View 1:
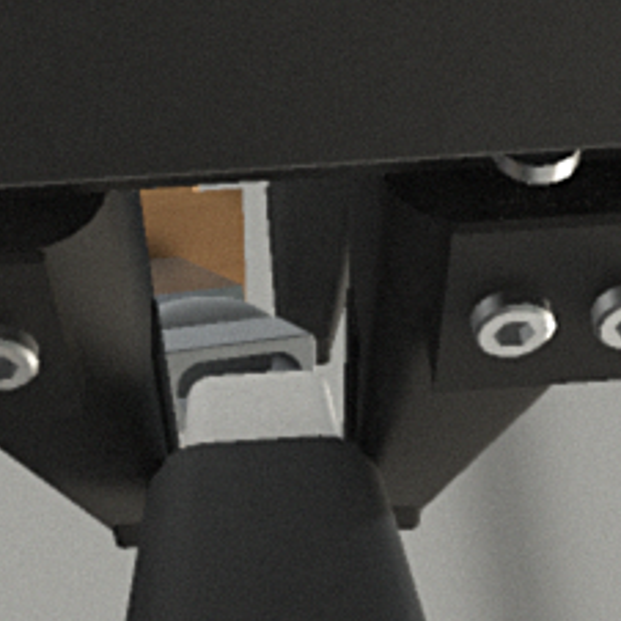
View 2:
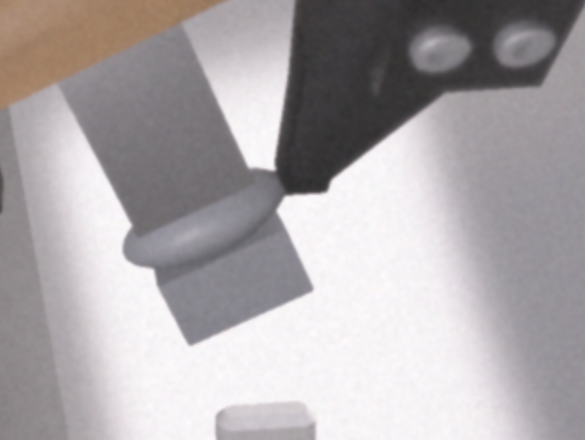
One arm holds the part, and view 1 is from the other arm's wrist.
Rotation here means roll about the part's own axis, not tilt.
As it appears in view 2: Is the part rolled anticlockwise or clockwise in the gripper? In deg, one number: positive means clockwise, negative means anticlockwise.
-2
